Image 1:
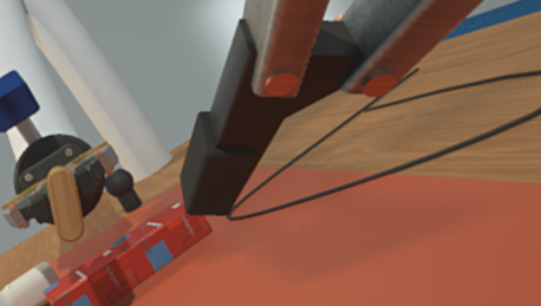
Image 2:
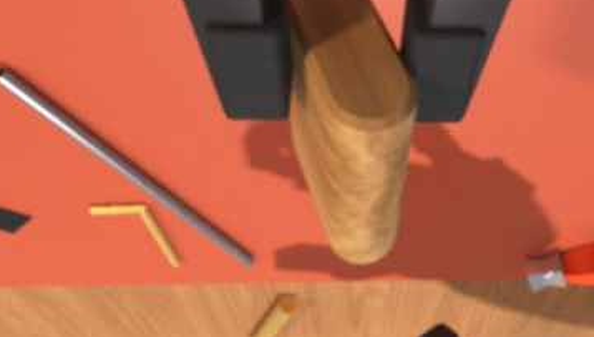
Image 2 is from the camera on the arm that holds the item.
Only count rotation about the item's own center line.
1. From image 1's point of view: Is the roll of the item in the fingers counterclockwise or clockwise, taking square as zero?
Clockwise
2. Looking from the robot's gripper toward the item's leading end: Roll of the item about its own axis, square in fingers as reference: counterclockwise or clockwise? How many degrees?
Counterclockwise, 21°
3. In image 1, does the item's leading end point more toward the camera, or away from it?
Toward
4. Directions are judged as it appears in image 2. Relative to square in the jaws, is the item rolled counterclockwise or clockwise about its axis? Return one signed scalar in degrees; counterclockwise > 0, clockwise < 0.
21
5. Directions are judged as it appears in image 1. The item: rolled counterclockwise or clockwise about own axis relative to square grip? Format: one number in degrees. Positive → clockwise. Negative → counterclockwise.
21
